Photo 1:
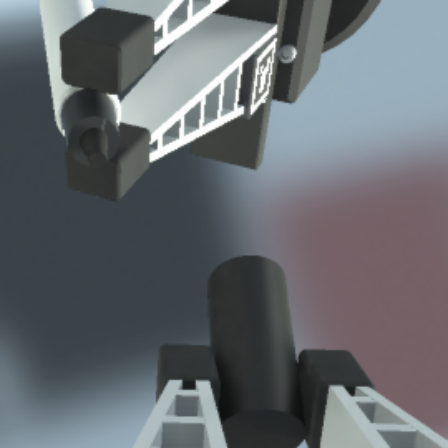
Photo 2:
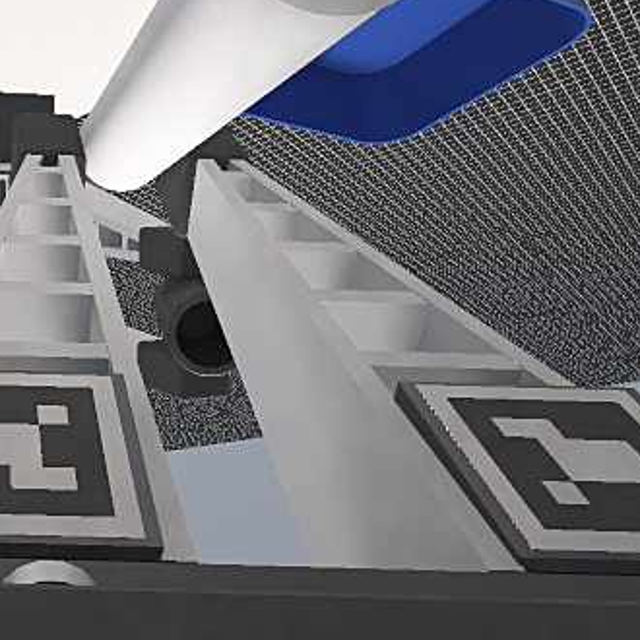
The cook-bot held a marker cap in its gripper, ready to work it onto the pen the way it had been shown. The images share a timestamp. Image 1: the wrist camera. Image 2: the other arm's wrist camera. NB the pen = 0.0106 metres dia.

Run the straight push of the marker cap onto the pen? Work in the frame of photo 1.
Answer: Not yet. Tilt the marker cap's rear end 11° to the right and 4° toward the viewer, pivoting on its leading end. Shift the marker cap 19 mm to the left and 28 mm toward the viewer. Then slide it straight on.
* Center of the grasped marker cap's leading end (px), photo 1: (246, 283)
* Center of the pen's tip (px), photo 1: (97, 160)
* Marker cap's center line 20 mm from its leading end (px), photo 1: (253, 365)
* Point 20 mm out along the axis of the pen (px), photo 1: (110, 223)
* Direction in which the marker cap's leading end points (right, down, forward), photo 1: [0.03, -0.80, 0.59]
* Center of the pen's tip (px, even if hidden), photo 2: (102, 167)
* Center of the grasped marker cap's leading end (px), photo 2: (210, 334)
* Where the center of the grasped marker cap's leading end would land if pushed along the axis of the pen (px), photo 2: (229, 336)
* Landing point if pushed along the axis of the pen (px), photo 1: (232, 247)
